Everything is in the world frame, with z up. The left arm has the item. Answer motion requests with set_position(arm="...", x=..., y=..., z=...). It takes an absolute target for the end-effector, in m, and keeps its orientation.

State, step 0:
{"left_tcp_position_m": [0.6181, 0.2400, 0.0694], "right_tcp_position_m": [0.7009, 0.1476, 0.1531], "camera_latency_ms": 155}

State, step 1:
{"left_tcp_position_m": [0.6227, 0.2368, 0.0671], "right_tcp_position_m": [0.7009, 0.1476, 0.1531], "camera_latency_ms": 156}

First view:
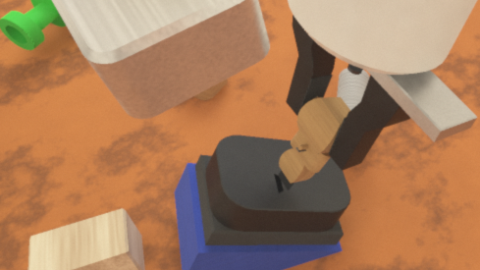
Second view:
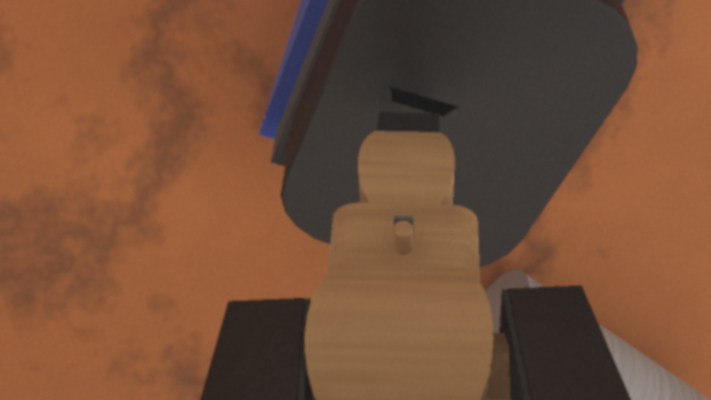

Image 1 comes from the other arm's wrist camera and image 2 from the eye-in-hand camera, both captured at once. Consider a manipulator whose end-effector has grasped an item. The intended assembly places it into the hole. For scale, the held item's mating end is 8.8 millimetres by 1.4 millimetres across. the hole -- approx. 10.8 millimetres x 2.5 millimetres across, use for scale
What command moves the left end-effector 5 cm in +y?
set_position(arm="left", x=0.6227, y=0.2868, z=0.0671)
